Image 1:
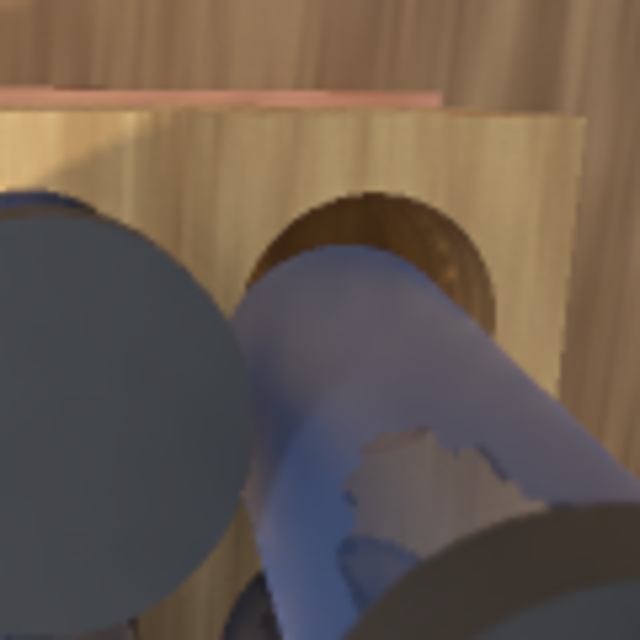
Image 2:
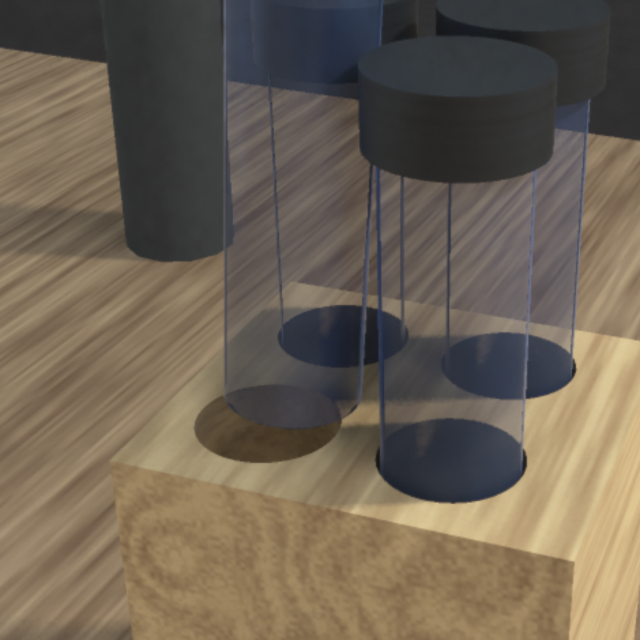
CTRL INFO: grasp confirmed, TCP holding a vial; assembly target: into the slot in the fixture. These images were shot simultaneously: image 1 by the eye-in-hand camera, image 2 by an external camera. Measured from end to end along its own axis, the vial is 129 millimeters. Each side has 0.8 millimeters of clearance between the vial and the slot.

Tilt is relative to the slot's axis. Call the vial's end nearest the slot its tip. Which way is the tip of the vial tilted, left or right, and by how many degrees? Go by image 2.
Left, 4 degrees
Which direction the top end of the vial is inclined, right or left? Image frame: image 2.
It is inclined to the right.
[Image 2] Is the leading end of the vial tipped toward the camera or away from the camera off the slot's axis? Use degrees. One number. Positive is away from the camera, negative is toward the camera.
-1
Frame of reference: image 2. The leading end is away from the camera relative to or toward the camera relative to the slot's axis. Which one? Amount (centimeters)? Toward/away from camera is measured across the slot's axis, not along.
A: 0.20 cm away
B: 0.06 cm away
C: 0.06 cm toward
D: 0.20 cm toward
A
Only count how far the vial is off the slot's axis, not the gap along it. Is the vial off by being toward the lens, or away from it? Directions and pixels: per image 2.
Away from the lens, 2.0 mm.
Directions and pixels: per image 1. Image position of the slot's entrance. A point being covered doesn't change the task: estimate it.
[366, 326]
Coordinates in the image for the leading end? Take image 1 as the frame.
[337, 369]
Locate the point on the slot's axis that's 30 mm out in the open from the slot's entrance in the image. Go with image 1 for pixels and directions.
[424, 364]
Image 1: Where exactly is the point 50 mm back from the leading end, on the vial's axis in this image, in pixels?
[404, 484]
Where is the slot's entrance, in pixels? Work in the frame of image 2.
[268, 421]
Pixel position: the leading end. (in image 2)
[293, 397]
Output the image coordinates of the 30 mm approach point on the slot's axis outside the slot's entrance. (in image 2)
[259, 275]
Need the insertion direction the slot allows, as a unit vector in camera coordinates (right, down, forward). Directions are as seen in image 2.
[-0.02, 0.88, 0.48]
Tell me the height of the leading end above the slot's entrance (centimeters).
0.36 cm
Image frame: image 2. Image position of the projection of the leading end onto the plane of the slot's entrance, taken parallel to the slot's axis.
[293, 414]
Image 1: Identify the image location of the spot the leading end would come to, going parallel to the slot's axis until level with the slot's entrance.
[332, 364]
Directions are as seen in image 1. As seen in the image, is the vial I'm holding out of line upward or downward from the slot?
downward
